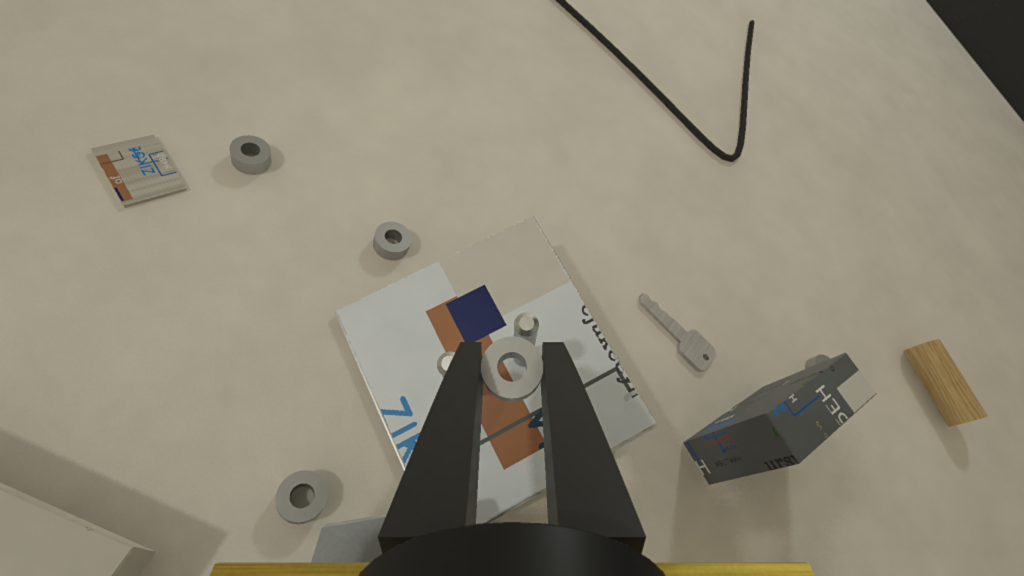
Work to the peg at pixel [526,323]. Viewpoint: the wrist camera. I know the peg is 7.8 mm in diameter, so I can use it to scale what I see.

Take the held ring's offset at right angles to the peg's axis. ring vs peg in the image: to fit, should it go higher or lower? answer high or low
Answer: high

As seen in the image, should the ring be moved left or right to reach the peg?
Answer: Right

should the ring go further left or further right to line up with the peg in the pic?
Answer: further right
